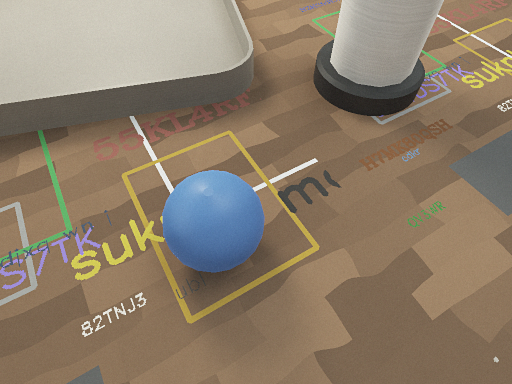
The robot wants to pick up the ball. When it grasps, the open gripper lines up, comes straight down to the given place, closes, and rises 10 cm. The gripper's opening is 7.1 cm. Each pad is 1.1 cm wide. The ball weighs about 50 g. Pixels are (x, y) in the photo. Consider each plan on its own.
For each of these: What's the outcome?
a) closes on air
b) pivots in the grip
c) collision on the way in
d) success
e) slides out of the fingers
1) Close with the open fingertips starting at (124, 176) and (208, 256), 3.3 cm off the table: c
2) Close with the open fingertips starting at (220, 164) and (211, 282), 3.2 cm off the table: d
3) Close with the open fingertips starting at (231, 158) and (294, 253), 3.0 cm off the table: e
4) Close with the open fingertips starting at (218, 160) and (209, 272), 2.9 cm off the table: d
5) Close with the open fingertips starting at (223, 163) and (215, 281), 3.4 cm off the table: d
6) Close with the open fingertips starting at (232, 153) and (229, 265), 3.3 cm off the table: d
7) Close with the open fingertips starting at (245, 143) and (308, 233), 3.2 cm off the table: a
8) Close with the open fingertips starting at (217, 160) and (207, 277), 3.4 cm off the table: d
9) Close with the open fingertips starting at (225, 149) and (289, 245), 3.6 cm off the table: e
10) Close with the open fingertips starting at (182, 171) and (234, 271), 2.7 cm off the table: d
